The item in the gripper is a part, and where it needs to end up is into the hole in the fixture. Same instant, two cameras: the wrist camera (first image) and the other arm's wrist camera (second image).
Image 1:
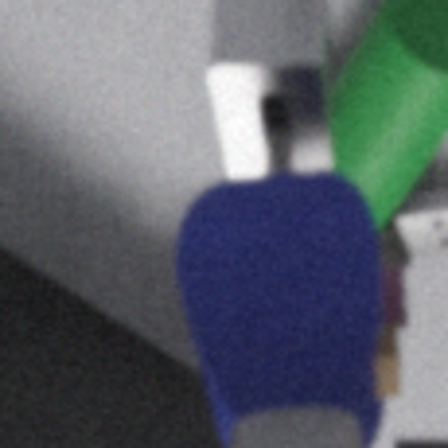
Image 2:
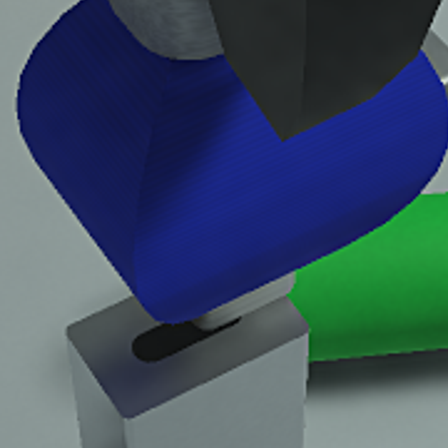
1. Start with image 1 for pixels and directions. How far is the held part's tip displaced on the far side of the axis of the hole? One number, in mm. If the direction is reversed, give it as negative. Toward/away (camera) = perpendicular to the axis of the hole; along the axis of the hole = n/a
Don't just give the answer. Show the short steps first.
Image 1: leading end at [279, 157], hole at [273, 124]
Image 2: leading end at [242, 301], hole at [187, 329]
Let g be the gap along the axis, d the offset away from image 1's camera, and s the offset to the right in image 1
s ≈ 0.6 mm
In image 1 it looks 3.6 mm out along the axis: 0.79 g + 0.62 d = 3.6
In image 2 it looks 4.9 mm across the axis (right is positive): 0.93 d - 0.37 s = 4.9
Solving: g = 0.2 mm, d = 5.5 mm
So: 5.5
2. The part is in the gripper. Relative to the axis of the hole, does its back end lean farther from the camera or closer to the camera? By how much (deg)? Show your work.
Leading end at [279, 157]
30 mm back along its center line: [294, 401]
If it were straight, that would be at [276, 402]
The difference has a component of 1.3 px closer to the camera
At about 4.53 px/mm, that's 1.3 / 4.53 = 0.3 mm
Its back end leans asin(0.3 / 30) = 1° that way, so its leading end points farther from the camera
So: 1 degree closer
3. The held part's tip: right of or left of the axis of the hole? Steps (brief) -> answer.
Leading end at [279, 157], hole at [273, 124]
Gap along the axis ≈ 0.2 mm
Pushed straight in, it lands at [279, 156]
Its miss has a component of 5.8 px right
Scale that way ≈ 9.26 px/mm
Offset = 5.8 / 9.26 = 0.6 mm
So: right
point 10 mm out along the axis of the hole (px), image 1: [272, 201]
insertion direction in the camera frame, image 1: [0.00, -0.87, 0.49]
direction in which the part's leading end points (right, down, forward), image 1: [-0.06, -0.87, 0.49]
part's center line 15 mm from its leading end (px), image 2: [236, 180]
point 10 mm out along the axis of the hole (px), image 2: [184, 257]
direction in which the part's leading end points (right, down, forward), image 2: [0.02, 0.56, 0.83]
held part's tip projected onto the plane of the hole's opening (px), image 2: [242, 302]
